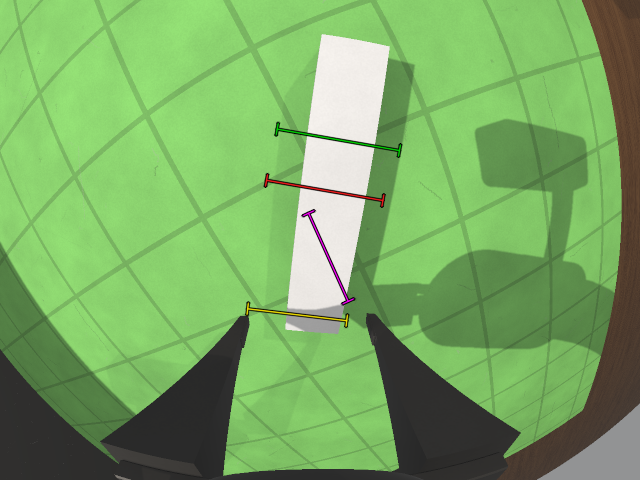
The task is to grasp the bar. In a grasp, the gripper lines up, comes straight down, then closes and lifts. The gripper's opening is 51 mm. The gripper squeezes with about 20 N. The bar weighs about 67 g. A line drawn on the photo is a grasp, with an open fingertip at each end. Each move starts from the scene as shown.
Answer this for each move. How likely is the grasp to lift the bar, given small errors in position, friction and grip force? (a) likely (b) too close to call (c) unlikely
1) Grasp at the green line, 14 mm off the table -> a
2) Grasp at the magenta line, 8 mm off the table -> c
